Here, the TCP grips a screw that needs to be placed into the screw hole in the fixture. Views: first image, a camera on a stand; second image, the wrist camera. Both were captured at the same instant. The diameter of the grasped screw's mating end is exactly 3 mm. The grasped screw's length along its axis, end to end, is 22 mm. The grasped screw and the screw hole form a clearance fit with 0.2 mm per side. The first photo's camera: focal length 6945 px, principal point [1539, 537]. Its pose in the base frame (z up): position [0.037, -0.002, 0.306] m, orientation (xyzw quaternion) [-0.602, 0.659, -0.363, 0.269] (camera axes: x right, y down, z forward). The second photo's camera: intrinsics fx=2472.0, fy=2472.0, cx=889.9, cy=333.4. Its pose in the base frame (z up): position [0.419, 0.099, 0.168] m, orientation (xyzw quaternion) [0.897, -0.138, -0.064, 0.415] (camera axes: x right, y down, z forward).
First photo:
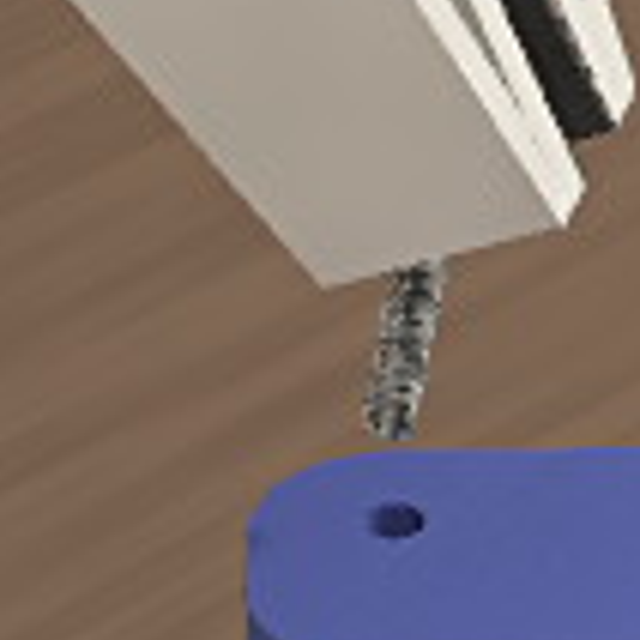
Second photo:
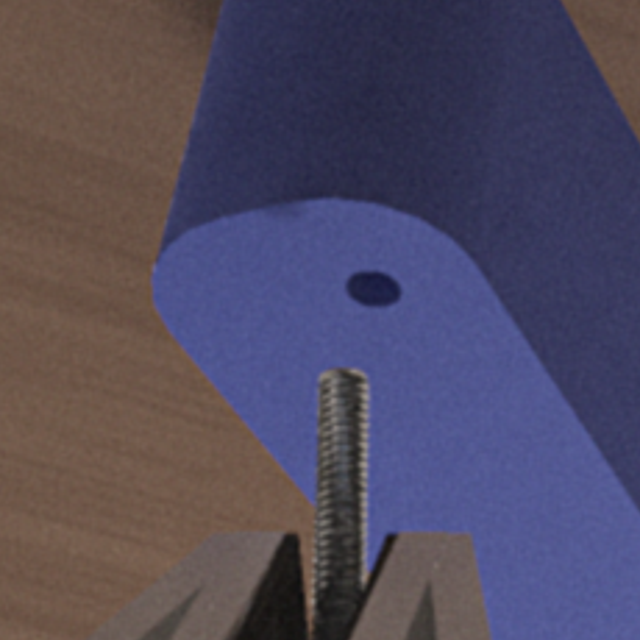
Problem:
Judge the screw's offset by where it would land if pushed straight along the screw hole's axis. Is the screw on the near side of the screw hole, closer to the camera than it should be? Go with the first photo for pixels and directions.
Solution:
Yes
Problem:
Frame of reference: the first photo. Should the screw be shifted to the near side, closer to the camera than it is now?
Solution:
No
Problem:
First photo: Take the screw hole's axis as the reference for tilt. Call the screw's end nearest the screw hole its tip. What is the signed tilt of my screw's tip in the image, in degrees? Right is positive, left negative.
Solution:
-10°
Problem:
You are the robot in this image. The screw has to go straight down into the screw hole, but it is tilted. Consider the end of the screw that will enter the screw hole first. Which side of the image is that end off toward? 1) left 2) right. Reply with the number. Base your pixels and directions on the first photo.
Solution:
1
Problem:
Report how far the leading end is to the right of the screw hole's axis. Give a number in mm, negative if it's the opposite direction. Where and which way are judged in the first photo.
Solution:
-0.3
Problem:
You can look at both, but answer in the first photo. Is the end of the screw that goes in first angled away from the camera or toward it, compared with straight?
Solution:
toward
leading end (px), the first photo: [386, 427]
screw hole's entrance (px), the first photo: [394, 521]
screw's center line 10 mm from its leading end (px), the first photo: [416, 277]
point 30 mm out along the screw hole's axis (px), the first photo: [386, 74]
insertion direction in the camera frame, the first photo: [-0.08, 0.80, 0.59]
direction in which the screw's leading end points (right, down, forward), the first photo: [-0.25, 0.82, 0.52]
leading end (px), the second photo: [343, 378]
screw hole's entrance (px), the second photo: [373, 289]
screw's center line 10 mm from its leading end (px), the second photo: [340, 530]
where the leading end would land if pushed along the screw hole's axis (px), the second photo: [360, 288]
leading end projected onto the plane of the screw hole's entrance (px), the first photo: [388, 528]
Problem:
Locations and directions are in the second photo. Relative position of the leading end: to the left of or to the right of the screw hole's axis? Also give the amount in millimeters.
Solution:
left, 0.8 mm
